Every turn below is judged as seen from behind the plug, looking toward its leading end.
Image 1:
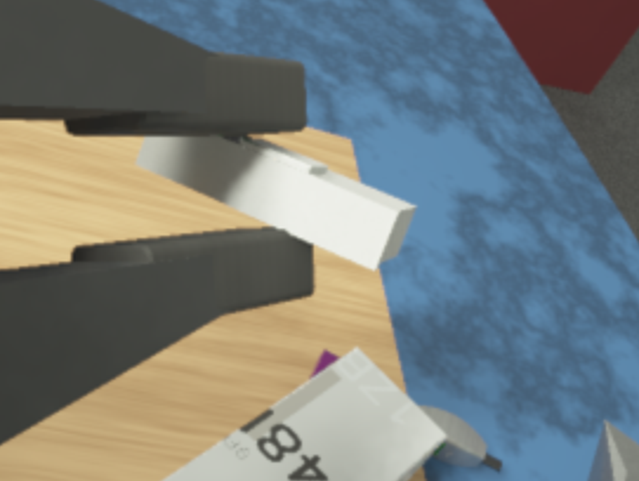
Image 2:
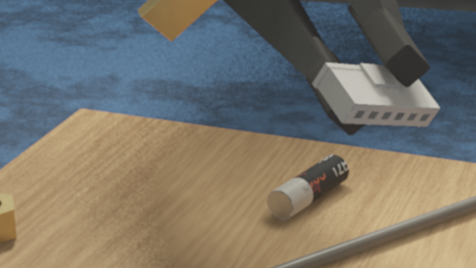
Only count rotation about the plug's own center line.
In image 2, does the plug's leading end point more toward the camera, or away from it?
Toward
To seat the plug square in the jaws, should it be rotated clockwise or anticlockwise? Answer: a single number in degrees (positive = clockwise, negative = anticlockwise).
-25
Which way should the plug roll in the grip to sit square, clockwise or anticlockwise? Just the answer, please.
Anticlockwise
